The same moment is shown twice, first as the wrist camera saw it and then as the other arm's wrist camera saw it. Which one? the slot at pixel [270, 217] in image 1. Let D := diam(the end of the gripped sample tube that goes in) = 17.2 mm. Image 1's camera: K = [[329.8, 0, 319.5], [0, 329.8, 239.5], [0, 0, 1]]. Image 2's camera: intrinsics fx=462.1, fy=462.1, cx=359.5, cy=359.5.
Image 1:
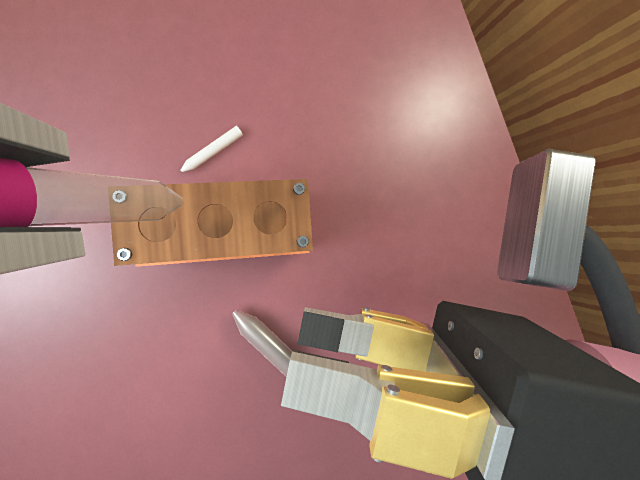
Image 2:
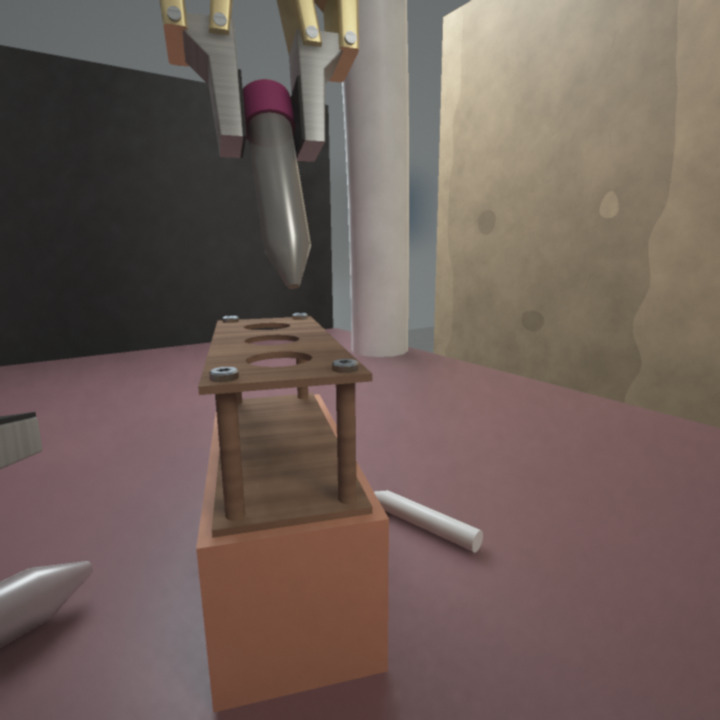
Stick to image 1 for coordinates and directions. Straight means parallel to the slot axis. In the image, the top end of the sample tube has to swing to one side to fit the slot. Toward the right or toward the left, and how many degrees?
Toward the right, 28°
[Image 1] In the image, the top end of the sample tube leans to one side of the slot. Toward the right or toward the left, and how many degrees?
Toward the left, 28°
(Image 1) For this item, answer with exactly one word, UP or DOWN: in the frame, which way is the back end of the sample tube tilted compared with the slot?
DOWN
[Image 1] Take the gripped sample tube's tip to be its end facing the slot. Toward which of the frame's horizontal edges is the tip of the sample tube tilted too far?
Toward the top edge
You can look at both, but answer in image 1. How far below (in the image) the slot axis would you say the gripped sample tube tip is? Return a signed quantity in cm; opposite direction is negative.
-0.64
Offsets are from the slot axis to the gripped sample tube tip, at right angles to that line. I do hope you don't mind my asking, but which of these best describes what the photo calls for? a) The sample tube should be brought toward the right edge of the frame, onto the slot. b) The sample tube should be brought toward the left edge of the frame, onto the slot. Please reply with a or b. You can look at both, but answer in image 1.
a
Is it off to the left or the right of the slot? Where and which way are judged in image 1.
left
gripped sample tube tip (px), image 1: (180, 201)
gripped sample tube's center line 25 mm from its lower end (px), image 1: (136, 200)
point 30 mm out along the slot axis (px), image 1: (272, 213)
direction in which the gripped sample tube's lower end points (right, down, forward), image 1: [0.30, -0.09, 0.95]
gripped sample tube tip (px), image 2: (293, 286)
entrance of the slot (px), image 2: (279, 358)
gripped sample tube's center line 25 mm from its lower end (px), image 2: (284, 224)
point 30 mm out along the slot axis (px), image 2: (273, 247)
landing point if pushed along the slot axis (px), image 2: (295, 331)
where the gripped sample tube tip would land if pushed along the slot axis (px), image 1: (187, 204)
